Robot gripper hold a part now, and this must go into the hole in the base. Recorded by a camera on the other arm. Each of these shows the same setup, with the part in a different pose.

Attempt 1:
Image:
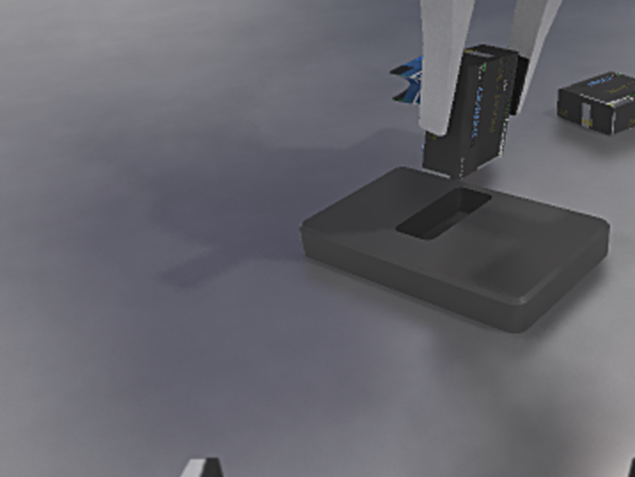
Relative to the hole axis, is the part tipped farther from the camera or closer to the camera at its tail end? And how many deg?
farther, 5.2°
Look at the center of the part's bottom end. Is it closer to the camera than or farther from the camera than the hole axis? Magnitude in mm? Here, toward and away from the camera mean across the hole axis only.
closer, 3 mm
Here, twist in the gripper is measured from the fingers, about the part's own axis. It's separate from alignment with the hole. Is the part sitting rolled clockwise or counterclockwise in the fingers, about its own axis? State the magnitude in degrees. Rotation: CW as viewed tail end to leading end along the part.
counterclockwise, 8.4°
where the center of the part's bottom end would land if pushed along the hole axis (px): (466, 214)

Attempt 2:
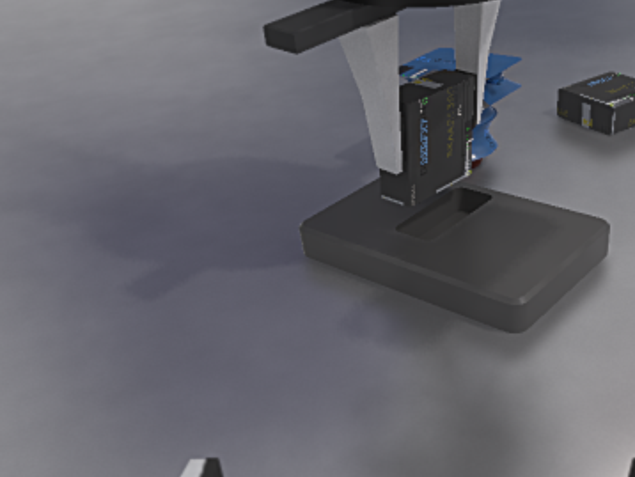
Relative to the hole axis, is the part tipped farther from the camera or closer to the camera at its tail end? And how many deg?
farther, 0.9°
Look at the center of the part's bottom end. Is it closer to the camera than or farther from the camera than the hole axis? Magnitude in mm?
farther, 4 mm
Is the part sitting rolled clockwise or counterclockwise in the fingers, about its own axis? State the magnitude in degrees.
clockwise, 0.1°
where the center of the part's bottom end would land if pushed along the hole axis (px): (429, 208)

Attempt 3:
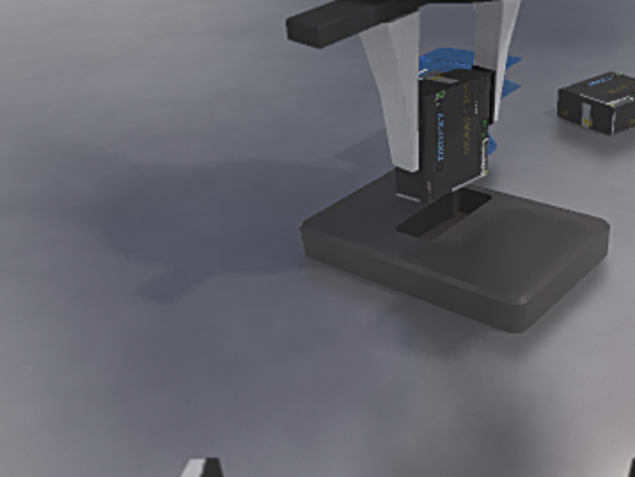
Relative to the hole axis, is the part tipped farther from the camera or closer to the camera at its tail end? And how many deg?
farther, 4.5°
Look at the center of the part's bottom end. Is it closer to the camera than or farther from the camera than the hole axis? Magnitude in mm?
0 mm
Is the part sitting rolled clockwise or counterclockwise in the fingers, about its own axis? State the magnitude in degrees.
0.0°
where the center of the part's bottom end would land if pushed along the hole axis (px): (444, 212)

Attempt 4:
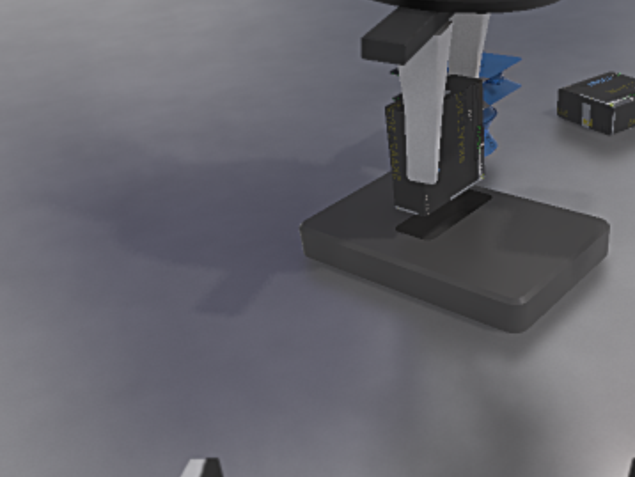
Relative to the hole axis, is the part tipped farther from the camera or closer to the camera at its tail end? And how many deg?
0.0°
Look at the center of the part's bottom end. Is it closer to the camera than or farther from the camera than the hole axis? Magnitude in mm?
0 mm
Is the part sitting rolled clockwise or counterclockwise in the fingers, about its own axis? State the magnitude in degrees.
clockwise, 20.8°
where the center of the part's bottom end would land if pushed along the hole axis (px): (442, 212)

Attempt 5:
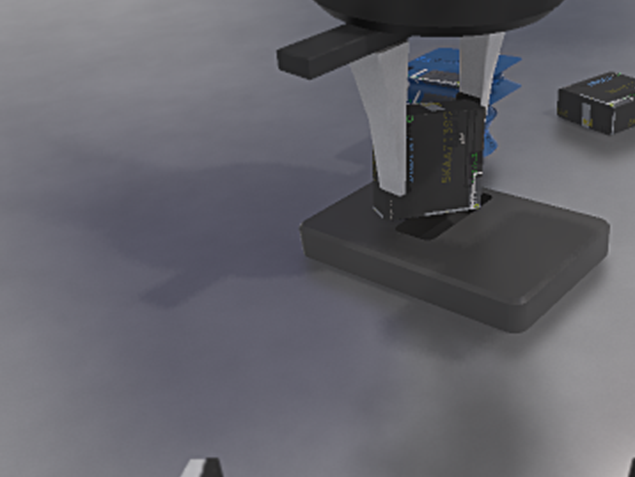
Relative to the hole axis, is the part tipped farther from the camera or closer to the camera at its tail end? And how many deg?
farther, 6.2°
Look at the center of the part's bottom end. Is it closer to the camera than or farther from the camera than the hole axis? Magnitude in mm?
closer, 2 mm
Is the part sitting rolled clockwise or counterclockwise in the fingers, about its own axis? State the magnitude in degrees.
clockwise, 29.1°
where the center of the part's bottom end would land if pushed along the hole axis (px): (428, 215)

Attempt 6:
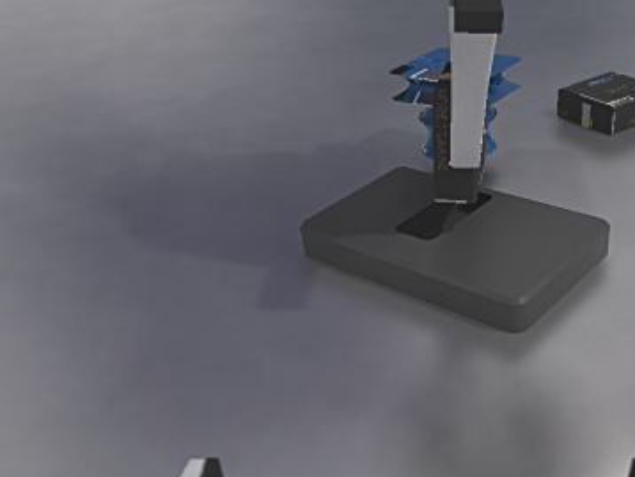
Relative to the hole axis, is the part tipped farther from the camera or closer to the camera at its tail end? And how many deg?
farther, 0.8°
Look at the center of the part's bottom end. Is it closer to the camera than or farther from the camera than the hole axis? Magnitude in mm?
0 mm
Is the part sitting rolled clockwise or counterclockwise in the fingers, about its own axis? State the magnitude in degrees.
clockwise, 7.2°
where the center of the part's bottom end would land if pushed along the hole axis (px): (462, 211)

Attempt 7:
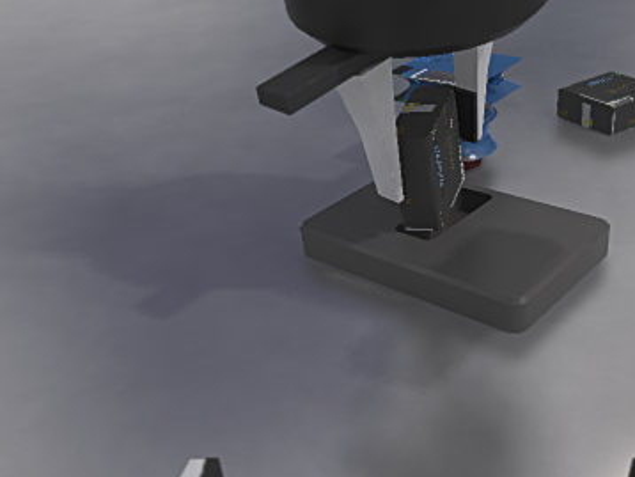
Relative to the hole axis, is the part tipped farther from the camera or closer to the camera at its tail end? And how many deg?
closer, 5.6°
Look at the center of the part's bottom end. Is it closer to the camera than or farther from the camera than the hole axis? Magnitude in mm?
farther, 3 mm
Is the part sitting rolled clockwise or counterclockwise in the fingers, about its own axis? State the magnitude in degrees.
counterclockwise, 23.4°
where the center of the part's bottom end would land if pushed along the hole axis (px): (436, 209)

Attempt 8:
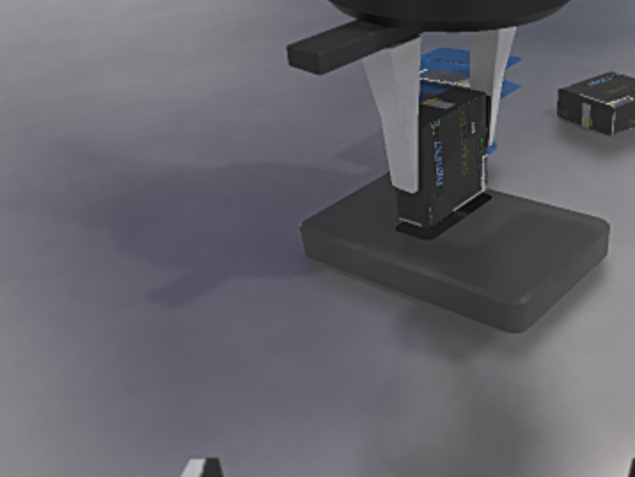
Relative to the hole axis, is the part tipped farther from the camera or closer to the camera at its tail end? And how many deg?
0.0°
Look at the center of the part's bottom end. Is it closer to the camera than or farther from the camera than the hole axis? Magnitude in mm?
0 mm
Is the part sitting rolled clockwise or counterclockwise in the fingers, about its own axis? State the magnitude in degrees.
0.0°
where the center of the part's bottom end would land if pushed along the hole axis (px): (444, 212)
